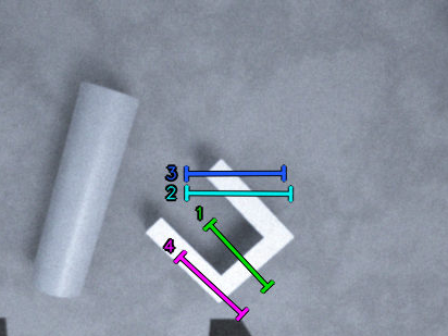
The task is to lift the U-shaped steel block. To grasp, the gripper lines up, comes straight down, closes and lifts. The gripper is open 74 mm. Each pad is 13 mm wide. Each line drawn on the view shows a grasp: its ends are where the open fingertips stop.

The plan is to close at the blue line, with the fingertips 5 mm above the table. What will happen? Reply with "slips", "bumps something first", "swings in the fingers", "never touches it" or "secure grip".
swings in the fingers
